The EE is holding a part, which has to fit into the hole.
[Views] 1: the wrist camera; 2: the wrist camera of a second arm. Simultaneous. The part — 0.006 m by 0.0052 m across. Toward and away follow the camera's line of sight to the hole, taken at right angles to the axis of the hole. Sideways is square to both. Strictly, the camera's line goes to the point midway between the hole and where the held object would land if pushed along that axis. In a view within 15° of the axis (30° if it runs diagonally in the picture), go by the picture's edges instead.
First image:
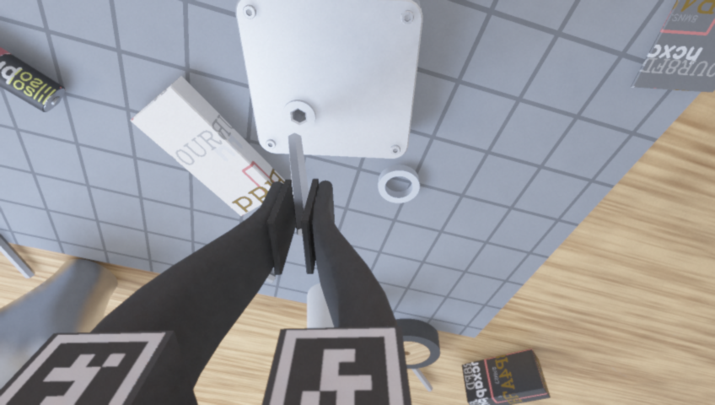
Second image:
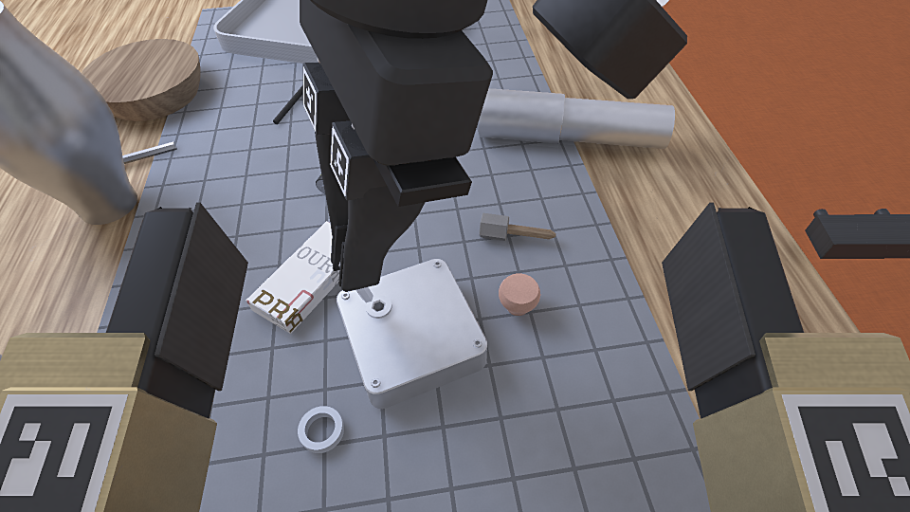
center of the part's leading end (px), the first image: (294, 138)
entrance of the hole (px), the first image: (298, 116)
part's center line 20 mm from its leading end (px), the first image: (298, 172)
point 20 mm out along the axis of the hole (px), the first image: (288, 142)
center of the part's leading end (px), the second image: (367, 297)
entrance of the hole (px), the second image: (378, 305)
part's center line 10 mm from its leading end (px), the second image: (363, 291)
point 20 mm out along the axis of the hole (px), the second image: (373, 283)
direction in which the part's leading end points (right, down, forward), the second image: [0.05, 0.38, 0.92]
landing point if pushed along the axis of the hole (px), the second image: (370, 308)
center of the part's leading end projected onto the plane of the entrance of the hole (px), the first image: (299, 125)
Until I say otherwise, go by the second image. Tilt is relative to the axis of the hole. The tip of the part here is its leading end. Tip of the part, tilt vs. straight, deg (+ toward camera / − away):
-15°
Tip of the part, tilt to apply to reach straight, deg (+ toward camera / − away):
15°
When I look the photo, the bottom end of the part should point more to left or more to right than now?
left
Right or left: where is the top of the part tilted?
left
